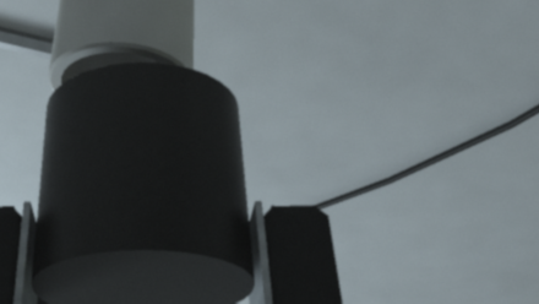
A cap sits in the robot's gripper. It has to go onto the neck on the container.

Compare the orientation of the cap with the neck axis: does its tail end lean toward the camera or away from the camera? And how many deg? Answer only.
Away, 1 deg
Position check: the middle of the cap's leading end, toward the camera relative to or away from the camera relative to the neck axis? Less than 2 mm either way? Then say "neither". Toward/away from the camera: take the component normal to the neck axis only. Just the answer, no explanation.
Toward
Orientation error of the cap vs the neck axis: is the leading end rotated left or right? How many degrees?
Left, 3 deg
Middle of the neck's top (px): (120, 85)
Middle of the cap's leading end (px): (142, 111)
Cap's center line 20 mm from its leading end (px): (142, 253)
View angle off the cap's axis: 62 deg
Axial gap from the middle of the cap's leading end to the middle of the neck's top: 6 mm
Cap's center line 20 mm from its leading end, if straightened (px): (134, 252)
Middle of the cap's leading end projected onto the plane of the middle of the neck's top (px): (144, 76)
